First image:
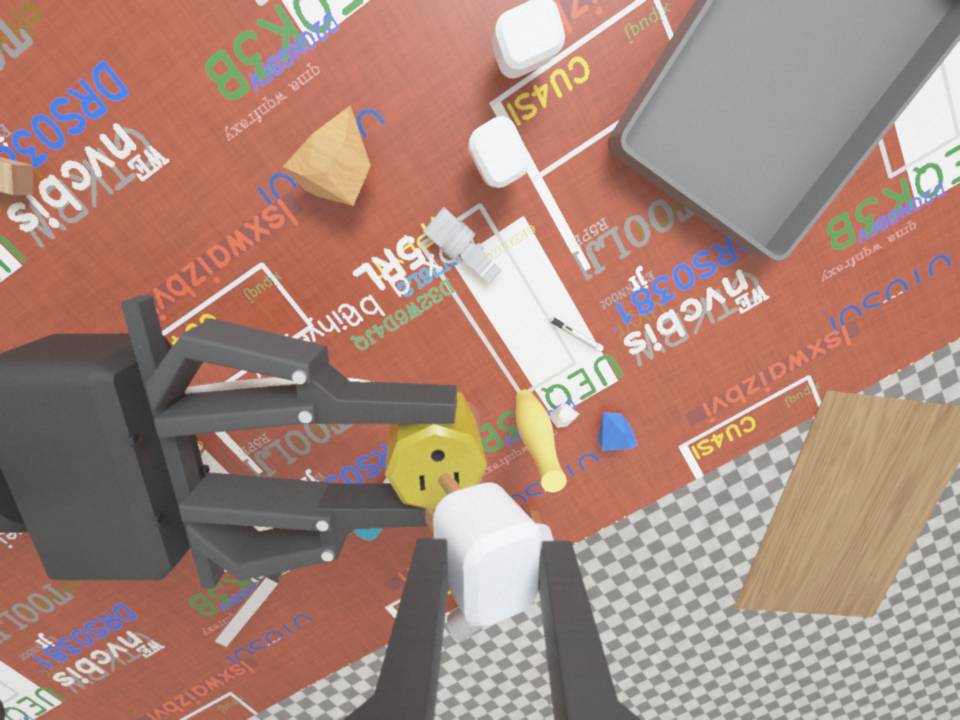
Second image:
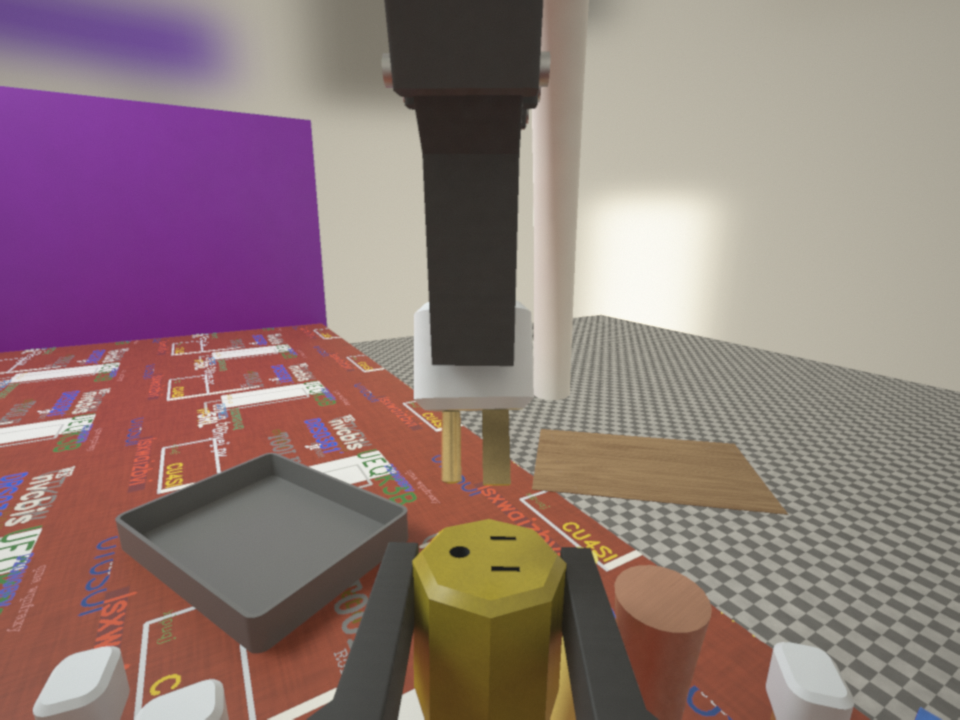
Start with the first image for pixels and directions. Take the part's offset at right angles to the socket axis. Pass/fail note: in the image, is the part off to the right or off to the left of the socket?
Off to the right
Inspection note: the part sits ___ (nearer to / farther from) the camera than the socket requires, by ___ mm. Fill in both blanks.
Nearer to, 2 mm
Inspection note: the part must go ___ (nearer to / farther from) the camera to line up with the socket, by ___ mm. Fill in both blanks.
Farther from, 2 mm
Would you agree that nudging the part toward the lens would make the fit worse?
Yes
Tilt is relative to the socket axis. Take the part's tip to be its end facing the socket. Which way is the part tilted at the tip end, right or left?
Left
